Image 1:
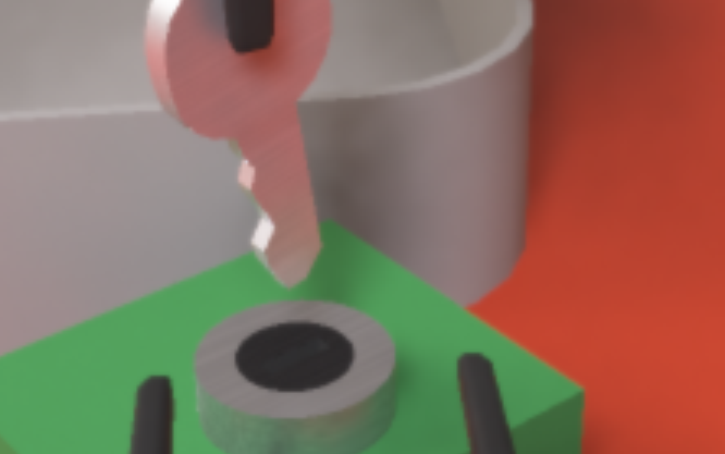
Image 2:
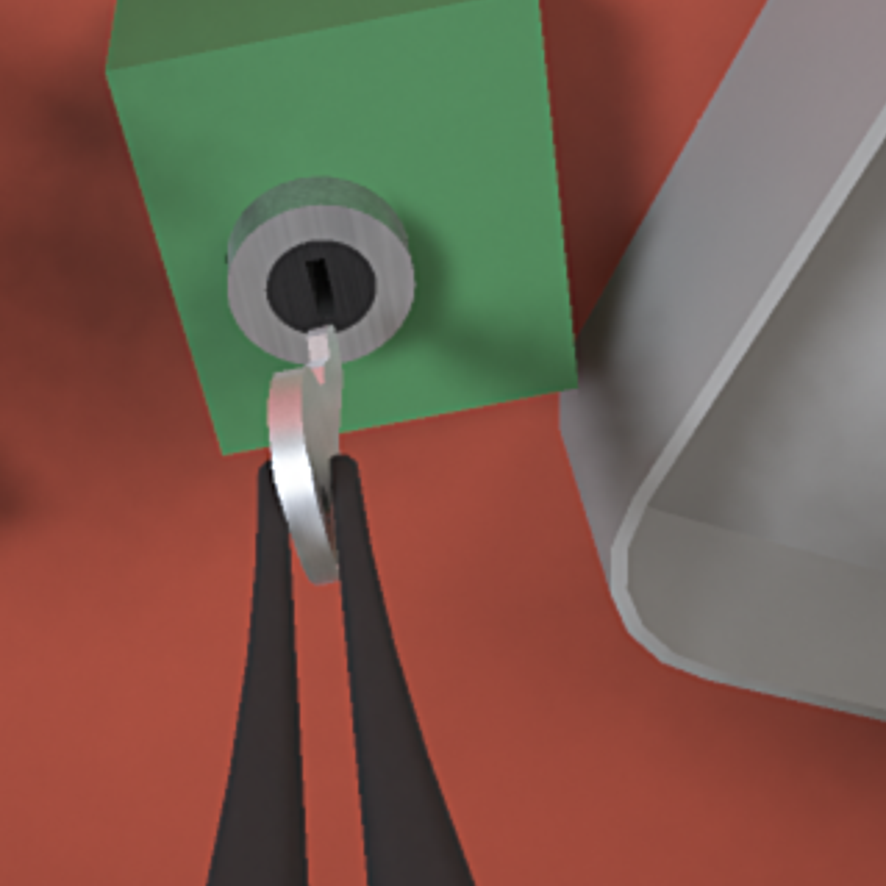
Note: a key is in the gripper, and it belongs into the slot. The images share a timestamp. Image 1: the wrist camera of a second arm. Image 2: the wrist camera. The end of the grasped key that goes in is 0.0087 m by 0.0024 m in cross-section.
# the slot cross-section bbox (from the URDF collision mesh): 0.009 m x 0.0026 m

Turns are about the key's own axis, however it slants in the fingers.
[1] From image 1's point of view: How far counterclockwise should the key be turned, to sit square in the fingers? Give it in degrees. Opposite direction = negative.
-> -11

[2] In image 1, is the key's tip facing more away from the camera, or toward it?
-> Away

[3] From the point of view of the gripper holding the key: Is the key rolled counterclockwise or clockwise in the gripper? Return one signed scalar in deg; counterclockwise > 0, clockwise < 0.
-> 11

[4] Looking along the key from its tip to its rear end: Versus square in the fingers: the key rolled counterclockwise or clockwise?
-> Clockwise

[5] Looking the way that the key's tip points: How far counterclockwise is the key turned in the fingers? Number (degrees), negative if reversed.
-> 11
